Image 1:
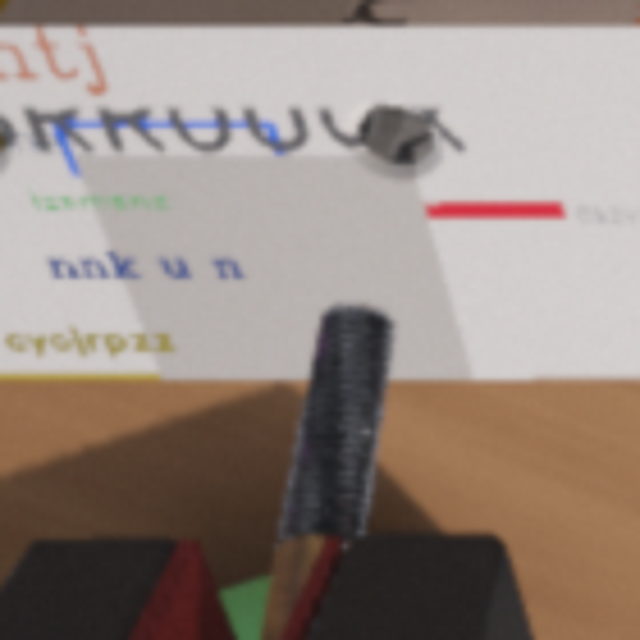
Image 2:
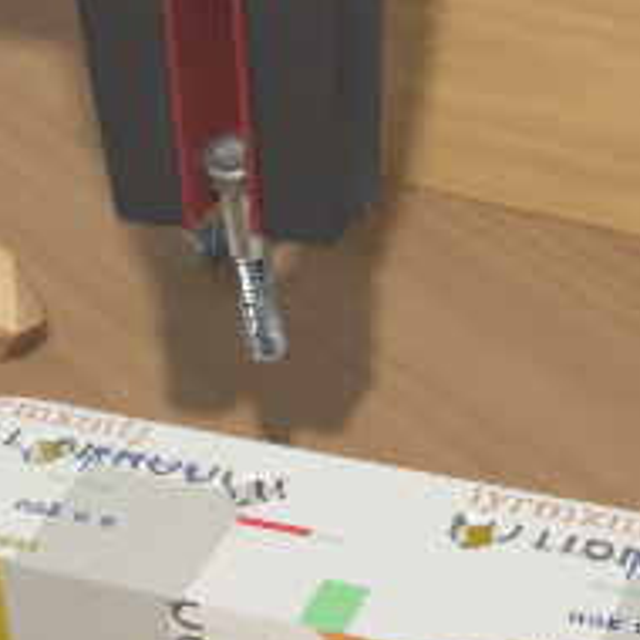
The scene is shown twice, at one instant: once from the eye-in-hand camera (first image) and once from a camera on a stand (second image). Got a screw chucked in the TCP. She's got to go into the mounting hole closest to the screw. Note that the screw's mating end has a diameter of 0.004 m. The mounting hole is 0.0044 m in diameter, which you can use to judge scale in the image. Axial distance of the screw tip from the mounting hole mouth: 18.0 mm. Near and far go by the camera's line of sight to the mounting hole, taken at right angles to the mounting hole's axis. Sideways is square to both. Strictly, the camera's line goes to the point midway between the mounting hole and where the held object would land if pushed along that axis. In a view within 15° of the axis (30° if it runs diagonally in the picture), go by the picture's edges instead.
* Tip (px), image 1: [358, 323]
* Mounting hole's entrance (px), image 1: [393, 141]
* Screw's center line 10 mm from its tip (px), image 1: [331, 480]
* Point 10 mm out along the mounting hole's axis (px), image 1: [349, 248]
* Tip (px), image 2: [267, 347]
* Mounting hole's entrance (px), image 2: [251, 488]
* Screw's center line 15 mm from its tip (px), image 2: [248, 243]
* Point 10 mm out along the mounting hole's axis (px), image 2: [243, 412]
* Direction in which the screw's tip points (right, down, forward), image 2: [0.05, 0.68, 0.73]
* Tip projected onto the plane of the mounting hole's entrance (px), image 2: [281, 485]
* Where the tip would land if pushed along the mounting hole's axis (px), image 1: [438, 122]
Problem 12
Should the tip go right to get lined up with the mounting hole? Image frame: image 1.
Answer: No
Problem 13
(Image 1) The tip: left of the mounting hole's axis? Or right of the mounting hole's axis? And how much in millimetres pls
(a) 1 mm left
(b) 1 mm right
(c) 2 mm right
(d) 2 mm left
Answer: c
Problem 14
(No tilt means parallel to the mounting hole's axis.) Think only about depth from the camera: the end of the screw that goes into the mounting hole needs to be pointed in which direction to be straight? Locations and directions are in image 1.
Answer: Away from the camera
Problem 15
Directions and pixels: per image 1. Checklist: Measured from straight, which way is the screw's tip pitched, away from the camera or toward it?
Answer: The tip is pitched 9.9° toward the camera.
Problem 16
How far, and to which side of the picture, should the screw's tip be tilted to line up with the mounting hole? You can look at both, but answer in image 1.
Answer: 8.9° to the right
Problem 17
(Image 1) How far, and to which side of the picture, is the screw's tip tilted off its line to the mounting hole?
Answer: 8.9° to the left
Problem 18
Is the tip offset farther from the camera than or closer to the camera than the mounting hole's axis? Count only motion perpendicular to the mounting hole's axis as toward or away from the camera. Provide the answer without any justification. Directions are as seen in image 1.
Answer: Closer
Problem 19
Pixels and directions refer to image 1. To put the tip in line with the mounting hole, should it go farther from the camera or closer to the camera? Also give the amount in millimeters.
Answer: 3 mm farther
